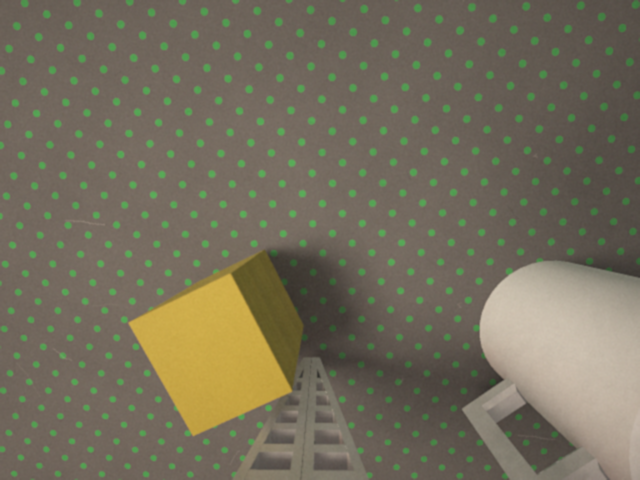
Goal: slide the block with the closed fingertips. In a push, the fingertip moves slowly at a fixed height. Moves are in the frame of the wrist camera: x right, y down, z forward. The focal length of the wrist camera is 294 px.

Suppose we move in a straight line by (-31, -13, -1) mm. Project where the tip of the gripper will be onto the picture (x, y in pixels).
(254, 344)

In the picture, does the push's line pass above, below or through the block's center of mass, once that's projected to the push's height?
Below it

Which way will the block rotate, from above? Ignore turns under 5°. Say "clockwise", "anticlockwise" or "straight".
clockwise
